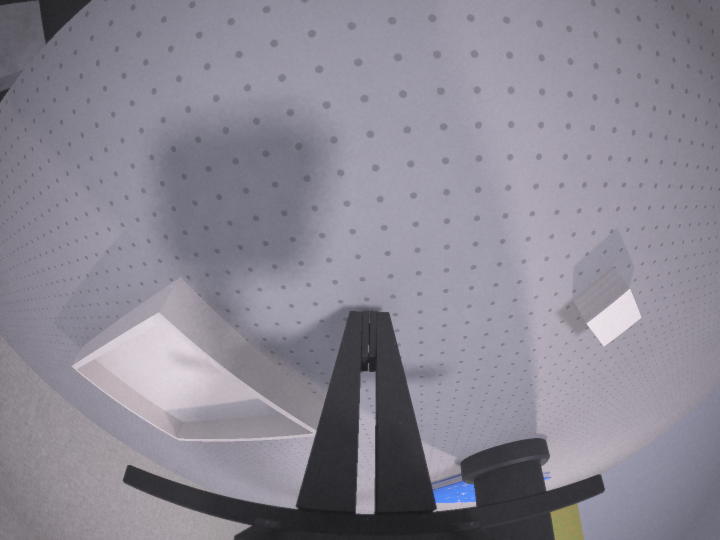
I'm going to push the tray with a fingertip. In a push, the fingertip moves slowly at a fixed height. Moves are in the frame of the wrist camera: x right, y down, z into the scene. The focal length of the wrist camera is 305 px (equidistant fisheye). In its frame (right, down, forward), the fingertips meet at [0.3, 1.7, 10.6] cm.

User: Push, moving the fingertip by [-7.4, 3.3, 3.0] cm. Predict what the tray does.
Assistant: It slides along with almost no turn.
